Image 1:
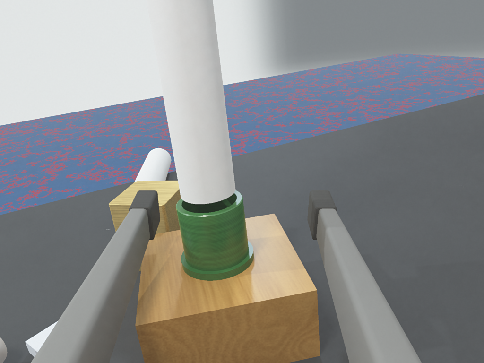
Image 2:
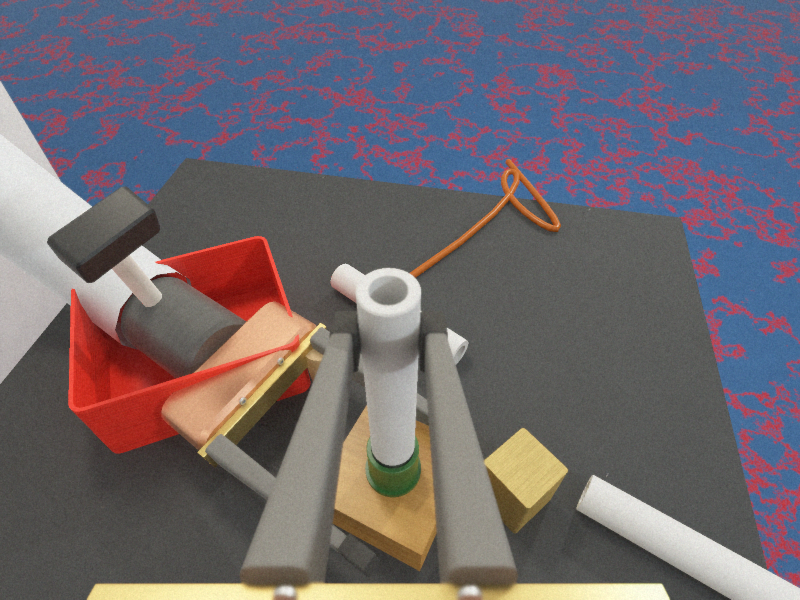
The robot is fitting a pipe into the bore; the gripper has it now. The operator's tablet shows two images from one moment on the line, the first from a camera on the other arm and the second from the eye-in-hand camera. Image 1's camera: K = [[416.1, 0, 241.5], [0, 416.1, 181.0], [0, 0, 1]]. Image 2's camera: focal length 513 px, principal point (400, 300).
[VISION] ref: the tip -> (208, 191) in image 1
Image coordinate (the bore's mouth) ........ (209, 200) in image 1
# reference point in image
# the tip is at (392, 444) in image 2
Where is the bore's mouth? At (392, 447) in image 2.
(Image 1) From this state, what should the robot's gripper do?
It's lined up and straight, so guide it straight in.
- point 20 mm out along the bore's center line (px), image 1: (202, 156)
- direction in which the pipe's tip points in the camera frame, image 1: [0.10, 0.92, 0.38]
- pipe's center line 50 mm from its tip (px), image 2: (391, 398)
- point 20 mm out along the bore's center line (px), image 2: (392, 430)
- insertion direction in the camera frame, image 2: [0.00, 0.66, 0.76]
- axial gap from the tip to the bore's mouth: 3.9 mm
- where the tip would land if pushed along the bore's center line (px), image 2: (392, 447)
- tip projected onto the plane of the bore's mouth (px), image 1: (209, 200)
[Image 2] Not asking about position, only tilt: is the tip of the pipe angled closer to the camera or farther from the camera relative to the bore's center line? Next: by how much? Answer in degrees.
0°
